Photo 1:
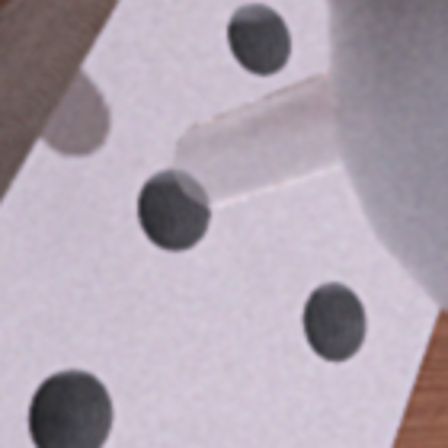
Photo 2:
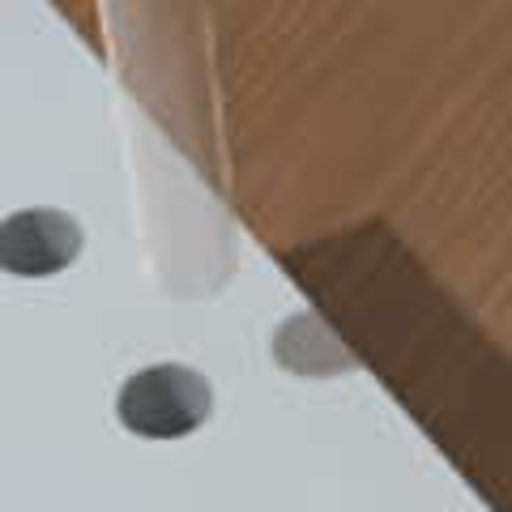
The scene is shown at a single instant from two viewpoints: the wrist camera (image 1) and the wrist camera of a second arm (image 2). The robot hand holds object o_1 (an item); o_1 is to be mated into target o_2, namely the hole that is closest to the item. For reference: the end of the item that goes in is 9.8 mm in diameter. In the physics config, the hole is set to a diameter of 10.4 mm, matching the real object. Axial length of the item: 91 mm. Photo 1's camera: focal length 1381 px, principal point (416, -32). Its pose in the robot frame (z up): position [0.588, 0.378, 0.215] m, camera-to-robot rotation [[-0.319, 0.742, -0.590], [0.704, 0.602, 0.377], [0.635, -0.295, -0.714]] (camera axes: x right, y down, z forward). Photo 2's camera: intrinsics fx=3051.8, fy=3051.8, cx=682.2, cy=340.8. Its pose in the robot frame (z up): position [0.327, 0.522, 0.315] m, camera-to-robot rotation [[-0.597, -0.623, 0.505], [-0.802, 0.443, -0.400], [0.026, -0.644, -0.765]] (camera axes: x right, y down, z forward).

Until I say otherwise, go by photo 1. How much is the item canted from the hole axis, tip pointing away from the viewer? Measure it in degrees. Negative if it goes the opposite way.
0
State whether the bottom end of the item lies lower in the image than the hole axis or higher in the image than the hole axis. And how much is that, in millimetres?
Higher, 3.7 mm
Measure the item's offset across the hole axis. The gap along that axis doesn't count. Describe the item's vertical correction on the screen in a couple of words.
Move it down
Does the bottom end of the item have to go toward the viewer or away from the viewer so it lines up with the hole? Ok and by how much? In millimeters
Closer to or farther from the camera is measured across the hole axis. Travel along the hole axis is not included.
Away, 4.4 mm
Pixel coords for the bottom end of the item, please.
(207, 165)
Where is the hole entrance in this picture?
(174, 209)
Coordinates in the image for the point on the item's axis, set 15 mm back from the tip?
(281, 138)
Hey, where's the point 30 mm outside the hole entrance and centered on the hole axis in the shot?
(314, 163)
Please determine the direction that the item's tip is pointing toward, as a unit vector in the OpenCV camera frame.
[-0.64, 0.30, 0.71]
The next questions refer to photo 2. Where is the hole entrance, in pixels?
(165, 401)
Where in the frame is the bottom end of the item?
(192, 267)
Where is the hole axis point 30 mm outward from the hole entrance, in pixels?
(133, 207)
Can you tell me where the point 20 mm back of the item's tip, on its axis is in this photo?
(172, 130)
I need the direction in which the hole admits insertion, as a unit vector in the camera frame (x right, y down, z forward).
[-0.03, 0.64, 0.76]
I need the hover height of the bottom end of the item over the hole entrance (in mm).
16.7 mm
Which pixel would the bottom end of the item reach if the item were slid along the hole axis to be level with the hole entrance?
(207, 371)
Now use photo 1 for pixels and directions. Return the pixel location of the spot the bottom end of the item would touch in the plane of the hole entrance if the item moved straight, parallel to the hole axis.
(135, 191)
